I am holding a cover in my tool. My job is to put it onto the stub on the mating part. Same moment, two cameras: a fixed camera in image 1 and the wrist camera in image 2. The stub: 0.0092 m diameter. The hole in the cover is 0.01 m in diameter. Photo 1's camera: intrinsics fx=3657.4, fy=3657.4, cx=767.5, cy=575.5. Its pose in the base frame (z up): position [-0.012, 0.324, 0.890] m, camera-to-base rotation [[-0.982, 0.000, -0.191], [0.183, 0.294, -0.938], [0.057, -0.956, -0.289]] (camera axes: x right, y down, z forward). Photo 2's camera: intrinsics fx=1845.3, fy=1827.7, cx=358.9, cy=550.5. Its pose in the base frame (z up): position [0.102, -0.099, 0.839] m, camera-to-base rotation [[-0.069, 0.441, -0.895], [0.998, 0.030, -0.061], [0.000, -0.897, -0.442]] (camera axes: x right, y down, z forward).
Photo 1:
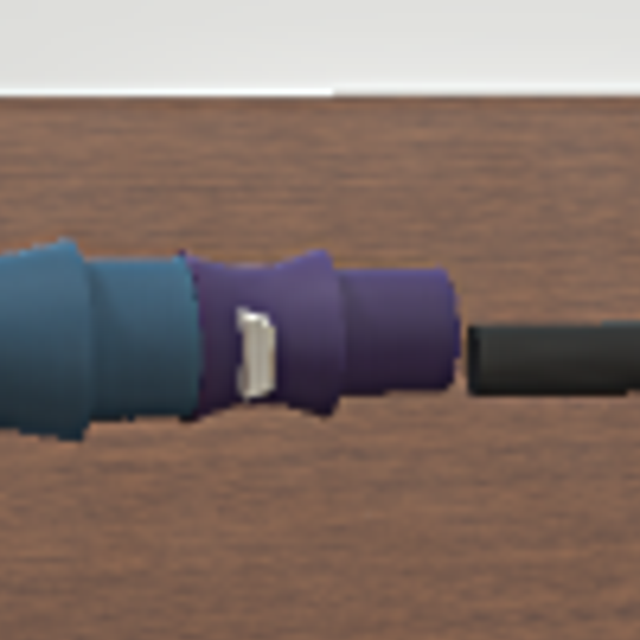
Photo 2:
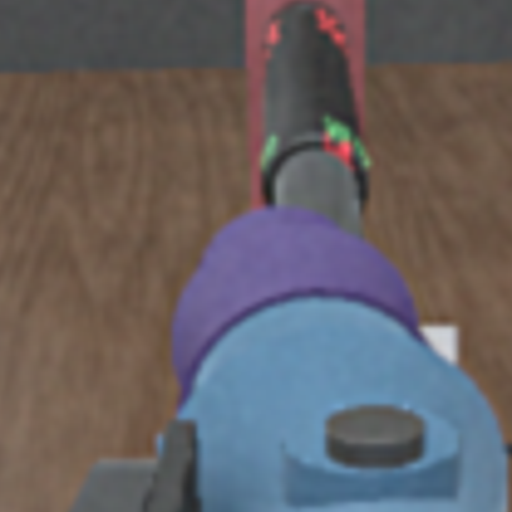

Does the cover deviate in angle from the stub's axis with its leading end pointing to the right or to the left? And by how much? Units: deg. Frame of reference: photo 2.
4 deg left

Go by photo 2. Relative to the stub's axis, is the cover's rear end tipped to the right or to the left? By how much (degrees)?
4 deg right

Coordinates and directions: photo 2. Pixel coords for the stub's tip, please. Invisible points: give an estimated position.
(324, 307)

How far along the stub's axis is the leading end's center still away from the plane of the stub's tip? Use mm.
3 mm

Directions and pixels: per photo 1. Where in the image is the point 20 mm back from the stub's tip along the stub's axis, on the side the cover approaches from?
(311, 362)

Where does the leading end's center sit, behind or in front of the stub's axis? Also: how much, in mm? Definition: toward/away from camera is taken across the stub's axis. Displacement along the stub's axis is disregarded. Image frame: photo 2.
3 mm in front

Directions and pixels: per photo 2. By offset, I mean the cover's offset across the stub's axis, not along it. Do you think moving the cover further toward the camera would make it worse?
Yes

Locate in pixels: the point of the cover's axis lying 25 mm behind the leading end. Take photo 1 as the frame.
(244, 336)

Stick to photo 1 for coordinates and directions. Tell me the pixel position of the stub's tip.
(472, 360)

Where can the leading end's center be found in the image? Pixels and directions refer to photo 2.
(281, 287)

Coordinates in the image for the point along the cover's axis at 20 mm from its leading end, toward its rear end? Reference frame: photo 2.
(301, 363)

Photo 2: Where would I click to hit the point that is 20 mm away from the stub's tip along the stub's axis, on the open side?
(329, 383)

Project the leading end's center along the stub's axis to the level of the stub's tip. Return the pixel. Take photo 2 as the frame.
(281, 277)

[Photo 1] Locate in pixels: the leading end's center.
(442, 330)

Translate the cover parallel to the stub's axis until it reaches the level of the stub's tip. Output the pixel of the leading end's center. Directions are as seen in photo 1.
(466, 329)
